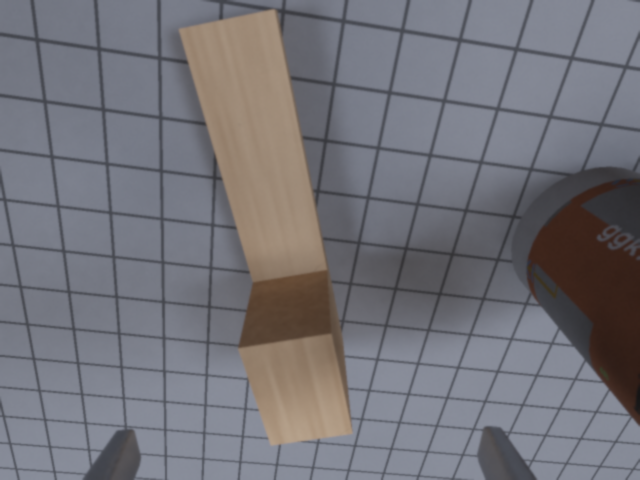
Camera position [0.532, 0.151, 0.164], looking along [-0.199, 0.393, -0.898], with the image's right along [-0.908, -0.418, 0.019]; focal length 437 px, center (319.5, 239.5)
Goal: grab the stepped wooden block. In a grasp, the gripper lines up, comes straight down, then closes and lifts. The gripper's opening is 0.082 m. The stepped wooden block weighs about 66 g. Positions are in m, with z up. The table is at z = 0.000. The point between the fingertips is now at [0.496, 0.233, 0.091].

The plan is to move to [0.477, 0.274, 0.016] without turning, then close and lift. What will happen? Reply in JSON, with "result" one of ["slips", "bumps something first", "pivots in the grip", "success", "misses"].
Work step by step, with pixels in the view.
Open fingertips: [217, 369] and [404, 368]
Their height above the table: 0.016 m
Way in: clear.
The fingers overlap it by 0.036 m from their tips.
Width at the pads: 0.030 m
Once gripped, the pads press on it about 5° from head-on.
Weight: about 66 g
Center of mass: [289, 286], 0.044 m horizontally from the middle of where it's gripped
The pads can hold that.
Answer: {"result": "success"}
